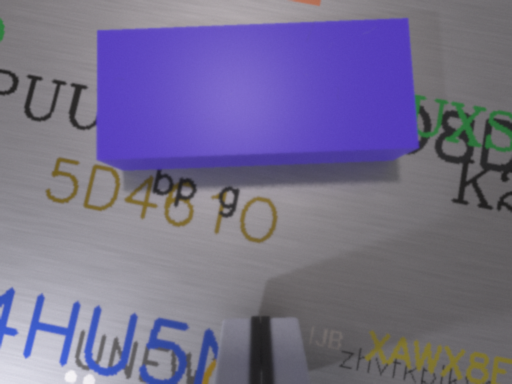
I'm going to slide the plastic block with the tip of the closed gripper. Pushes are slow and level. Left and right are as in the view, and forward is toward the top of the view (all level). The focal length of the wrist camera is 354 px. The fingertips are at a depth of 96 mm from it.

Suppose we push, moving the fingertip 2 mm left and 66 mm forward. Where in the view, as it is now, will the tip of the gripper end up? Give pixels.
(254, 116)

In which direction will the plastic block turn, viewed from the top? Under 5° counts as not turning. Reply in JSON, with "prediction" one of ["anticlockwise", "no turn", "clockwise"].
{"prediction": "no turn"}

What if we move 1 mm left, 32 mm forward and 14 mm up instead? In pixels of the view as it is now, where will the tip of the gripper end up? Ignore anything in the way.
(259, 235)
